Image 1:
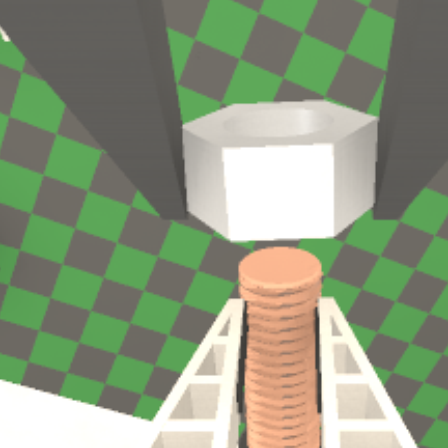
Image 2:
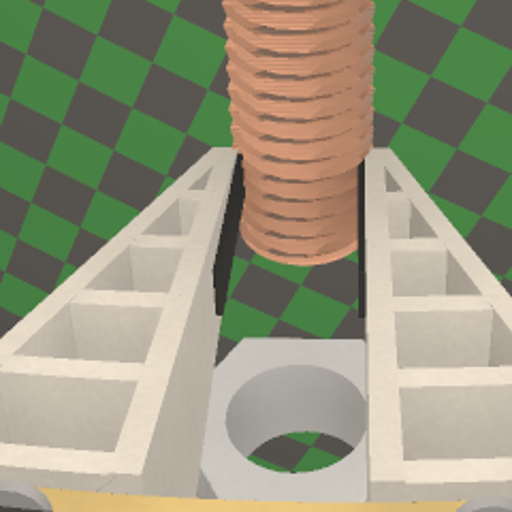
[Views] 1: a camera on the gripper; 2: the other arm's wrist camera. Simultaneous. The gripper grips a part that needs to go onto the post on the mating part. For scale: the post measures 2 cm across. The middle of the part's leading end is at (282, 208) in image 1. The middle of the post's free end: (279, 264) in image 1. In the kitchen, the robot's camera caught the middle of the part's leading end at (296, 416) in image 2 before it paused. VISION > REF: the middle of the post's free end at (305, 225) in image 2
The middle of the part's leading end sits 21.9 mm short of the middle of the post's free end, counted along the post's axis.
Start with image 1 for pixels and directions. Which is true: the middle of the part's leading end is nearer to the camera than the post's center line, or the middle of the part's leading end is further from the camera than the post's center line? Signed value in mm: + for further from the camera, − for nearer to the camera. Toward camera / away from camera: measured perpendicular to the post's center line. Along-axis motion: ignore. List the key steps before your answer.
Image 1: leading end at (282, 208), post at (279, 264)
Image 2: leading end at (296, 416), post at (305, 225)
Let g be the gap along the axis, d the offset away from image 1's camera, and s the offset to the right in image 1
s ≈ 0.7 mm
In image 1 it looks 11.0 mm out along the axis: 0.88 g + 0.47 d = 11.0
In image 2 it looks 28.3 mm out along the axis: 0.78 g - 0.62 d - 0.05 s = 28.3
Solving: g = 22.1 mm, d = -17.9 mm
Answer: -17.9
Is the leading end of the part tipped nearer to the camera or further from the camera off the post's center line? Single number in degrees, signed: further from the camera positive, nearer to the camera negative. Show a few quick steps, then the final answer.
If it were straight, the part would be seen about 66° from end-on
It's seen about 70° from end-on
Its back end leans 70 - 66 = 4° further from the camera, so its leading end points nearer to the camera
Answer: -4
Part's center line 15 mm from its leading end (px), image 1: (278, 132)
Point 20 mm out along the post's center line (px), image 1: (278, 183)
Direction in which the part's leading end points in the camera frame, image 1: [0.04, 0.89, 0.46]
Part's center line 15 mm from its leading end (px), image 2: (302, 474)
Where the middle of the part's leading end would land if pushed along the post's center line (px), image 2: (291, 308)
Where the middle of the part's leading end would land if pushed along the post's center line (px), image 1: (283, 304)
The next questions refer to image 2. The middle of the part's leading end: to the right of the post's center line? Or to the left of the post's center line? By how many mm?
Left, 2.5 mm
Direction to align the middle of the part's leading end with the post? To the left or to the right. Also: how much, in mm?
Right, 2.5 mm
